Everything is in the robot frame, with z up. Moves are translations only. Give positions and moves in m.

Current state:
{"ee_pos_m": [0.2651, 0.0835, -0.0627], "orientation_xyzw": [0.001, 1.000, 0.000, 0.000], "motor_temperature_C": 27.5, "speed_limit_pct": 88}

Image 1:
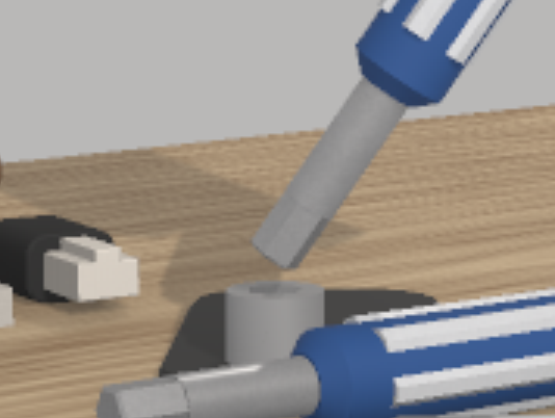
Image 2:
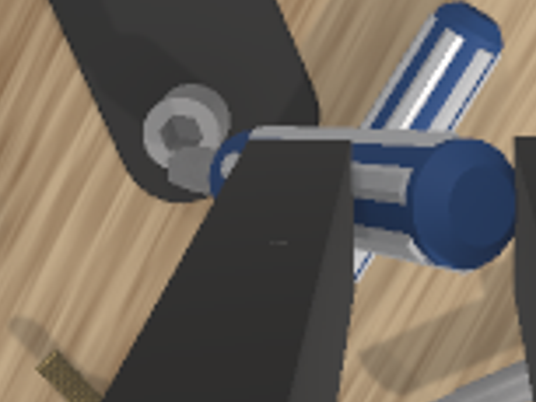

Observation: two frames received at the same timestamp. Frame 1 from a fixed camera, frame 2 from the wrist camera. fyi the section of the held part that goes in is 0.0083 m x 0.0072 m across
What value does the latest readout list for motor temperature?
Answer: 27.5 C
